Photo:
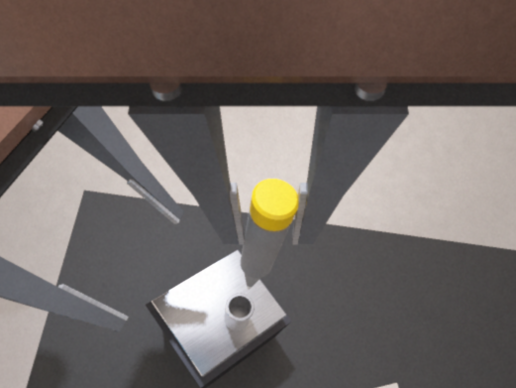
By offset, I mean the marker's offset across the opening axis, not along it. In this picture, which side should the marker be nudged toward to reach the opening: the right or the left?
It should be nudged toward the left.

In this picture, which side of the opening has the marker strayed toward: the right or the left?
It has strayed toward the right.
